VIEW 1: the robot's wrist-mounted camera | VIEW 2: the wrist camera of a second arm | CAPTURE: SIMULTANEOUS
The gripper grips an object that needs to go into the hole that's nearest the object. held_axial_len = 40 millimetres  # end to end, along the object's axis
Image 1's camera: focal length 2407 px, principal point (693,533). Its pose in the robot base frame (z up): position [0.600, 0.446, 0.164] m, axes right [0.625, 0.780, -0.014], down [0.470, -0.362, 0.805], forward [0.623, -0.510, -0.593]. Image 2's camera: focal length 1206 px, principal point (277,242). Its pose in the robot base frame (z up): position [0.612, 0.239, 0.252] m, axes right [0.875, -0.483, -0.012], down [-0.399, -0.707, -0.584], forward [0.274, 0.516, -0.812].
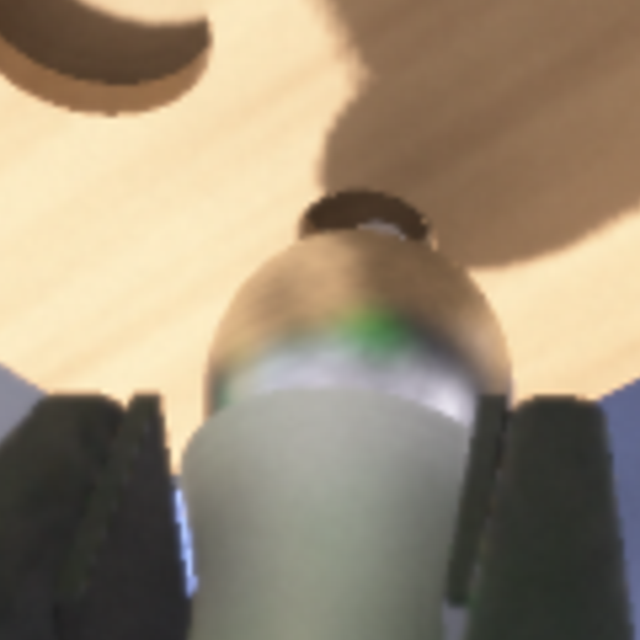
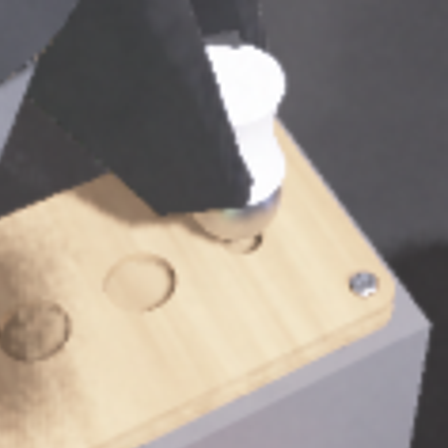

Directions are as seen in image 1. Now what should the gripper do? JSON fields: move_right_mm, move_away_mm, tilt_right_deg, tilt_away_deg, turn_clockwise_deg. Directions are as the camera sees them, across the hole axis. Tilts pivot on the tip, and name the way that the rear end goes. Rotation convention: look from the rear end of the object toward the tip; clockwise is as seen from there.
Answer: {"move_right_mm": -0.8, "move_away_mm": 1.1, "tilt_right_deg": 0, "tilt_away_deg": 0, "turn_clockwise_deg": 0}
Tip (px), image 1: (378,242)
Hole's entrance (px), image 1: (365,239)
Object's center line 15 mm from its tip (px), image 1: (354,438)
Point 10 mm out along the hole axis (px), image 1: (349,366)
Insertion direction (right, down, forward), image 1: [0.01, -0.81, 0.59]
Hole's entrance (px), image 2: (241,236)
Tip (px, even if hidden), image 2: (237,228)
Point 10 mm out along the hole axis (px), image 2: (239,204)
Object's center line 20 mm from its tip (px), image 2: (233,162)
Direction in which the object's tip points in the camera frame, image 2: [0.01, 0.58, 0.81]
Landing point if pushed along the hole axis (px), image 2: (237,231)
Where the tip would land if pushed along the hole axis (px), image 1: (380,228)

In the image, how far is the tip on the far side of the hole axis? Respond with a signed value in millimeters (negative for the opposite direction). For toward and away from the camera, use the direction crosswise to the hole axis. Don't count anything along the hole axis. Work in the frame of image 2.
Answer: 1.2

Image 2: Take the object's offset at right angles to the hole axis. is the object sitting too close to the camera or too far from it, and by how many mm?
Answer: too far from the camera, 1.2 mm
